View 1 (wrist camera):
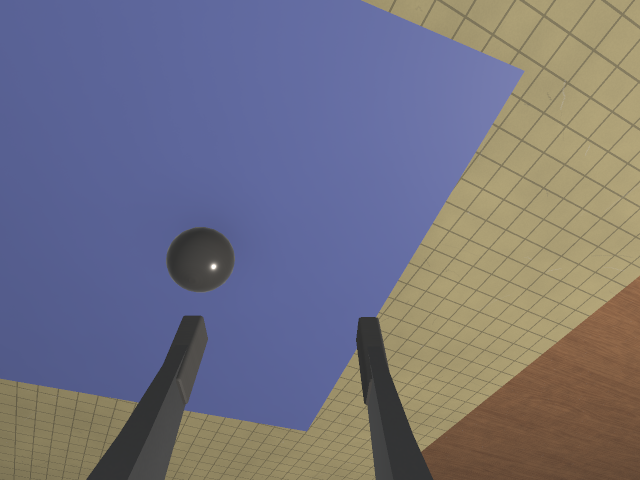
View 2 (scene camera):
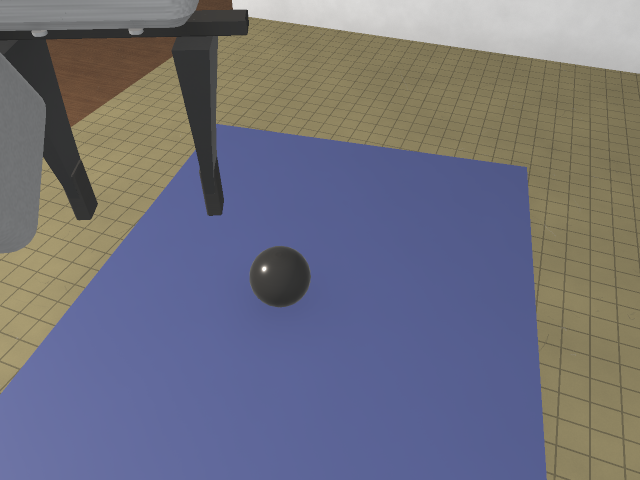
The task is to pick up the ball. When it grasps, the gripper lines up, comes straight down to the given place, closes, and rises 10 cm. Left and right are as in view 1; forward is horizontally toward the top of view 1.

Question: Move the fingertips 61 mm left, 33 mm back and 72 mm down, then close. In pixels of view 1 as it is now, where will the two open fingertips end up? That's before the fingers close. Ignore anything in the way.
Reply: [143, 274] and [238, 275]

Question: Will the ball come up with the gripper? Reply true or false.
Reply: false

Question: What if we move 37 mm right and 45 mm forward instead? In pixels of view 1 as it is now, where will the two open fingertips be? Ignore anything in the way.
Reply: [303, 220] and [487, 223]

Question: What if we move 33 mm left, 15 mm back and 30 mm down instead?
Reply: [157, 303] and [279, 304]

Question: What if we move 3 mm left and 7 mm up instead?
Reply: [191, 343] and [350, 344]

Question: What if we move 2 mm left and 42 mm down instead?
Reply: [223, 260] and [343, 262]
